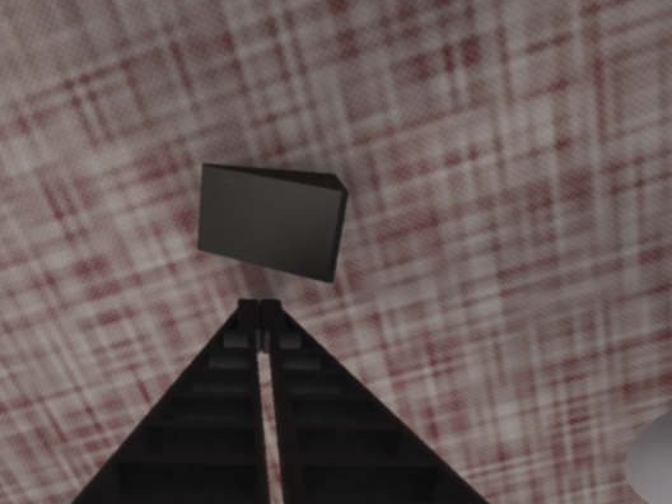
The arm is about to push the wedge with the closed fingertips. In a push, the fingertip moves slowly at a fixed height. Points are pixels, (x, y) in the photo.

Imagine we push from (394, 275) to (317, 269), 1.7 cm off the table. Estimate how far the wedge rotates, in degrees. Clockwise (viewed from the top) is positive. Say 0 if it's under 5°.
21
